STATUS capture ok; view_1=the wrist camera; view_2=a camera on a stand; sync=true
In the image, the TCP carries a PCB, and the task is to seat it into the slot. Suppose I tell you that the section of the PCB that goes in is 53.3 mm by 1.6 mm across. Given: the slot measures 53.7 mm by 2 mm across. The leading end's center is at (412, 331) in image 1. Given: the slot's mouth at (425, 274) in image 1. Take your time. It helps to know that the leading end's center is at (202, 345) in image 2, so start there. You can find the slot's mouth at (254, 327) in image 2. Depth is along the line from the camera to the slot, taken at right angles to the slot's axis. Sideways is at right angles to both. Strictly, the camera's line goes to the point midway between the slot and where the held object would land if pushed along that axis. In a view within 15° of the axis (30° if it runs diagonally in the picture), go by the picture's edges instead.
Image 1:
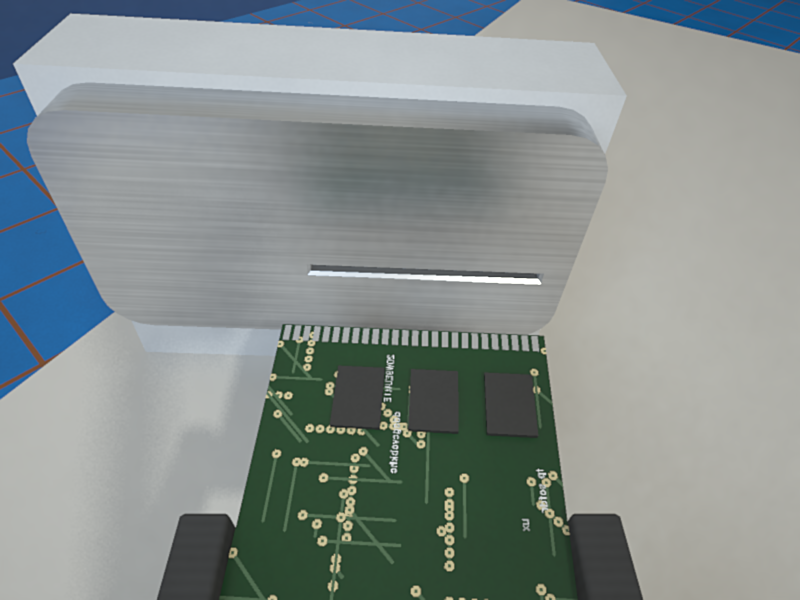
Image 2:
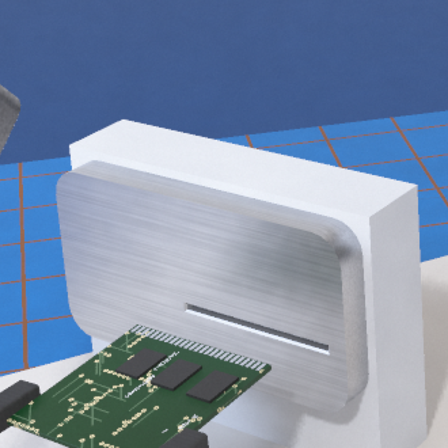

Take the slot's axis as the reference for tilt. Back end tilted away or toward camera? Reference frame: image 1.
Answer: away
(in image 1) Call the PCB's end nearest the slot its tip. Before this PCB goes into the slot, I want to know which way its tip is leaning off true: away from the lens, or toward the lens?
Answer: Toward the lens
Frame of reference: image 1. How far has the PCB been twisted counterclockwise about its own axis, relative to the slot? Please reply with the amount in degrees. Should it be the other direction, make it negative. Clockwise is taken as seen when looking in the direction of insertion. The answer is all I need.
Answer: 3
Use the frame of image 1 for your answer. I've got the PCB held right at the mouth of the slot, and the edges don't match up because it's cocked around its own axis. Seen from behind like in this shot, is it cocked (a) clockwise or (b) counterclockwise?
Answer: b
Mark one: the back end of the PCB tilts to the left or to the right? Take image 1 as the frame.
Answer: left
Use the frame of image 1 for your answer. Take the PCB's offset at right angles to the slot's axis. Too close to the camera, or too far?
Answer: Too close.
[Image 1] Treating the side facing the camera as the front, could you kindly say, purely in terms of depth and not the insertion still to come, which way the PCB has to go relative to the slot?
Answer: Toward the back
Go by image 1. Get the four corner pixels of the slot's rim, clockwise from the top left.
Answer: (311, 266), (539, 275), (537, 281), (311, 272)
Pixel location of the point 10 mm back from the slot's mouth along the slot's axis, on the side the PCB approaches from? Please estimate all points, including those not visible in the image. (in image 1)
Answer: (427, 305)
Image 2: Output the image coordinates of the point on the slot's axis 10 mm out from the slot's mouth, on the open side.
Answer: (233, 342)
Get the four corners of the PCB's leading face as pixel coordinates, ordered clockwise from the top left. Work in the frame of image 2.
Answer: (139, 324), (269, 363), (270, 368), (140, 329)
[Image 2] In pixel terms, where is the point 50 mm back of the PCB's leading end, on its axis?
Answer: (80, 440)
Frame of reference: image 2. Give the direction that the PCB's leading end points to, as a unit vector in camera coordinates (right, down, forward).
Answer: [0.58, -0.39, 0.72]
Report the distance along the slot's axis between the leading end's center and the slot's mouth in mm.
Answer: 19.7 mm
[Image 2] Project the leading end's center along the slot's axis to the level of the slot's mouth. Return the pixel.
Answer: (244, 317)
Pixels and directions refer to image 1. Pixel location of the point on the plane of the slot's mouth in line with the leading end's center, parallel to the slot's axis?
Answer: (410, 265)
